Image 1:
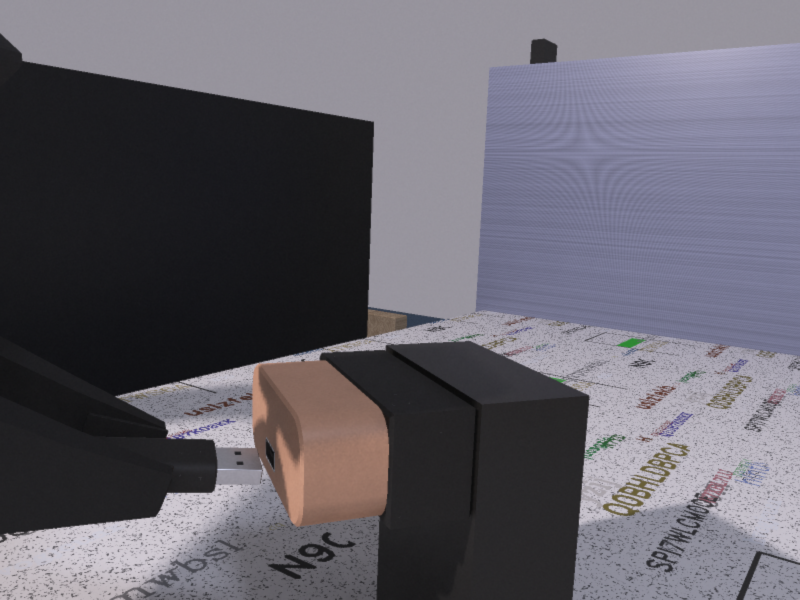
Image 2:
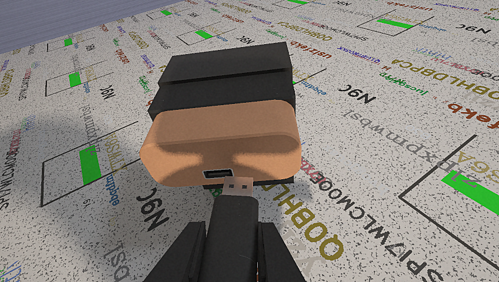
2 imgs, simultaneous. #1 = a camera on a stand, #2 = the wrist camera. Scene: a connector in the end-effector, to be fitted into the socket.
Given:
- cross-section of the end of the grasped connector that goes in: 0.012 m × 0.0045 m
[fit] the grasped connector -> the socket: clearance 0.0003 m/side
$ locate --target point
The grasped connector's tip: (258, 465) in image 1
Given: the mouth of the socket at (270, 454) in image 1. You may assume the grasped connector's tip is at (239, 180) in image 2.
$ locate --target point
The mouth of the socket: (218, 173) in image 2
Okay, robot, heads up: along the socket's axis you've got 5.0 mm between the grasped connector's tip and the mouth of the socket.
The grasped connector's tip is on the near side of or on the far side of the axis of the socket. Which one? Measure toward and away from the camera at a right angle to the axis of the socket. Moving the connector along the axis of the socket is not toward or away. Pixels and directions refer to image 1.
near side

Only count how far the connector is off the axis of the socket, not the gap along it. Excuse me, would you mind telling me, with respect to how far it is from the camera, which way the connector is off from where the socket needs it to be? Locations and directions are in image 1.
Too near the camera

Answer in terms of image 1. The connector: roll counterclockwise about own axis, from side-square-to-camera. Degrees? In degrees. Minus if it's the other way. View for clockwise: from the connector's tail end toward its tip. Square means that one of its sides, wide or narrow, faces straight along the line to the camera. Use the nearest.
-30

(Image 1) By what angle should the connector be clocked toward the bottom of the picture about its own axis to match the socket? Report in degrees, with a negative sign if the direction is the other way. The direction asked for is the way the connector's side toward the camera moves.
-9

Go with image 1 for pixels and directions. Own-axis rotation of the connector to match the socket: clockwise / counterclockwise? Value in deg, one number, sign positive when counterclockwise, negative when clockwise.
9

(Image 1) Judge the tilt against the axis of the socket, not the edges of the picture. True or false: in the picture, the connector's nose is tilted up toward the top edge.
False
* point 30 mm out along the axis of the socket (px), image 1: (160, 465)
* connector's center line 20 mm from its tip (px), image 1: (182, 464)
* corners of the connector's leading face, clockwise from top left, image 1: (257, 447), (263, 470), (260, 485), (254, 461)
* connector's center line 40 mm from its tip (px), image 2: (227, 278)
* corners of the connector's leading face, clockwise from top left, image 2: (224, 175), (253, 177), (253, 184), (225, 182)
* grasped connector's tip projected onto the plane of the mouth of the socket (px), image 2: (239, 170)
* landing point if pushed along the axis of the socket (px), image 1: (277, 463)

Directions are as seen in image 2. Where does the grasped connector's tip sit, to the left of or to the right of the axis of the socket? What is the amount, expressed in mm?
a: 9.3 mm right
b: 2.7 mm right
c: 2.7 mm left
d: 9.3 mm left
a
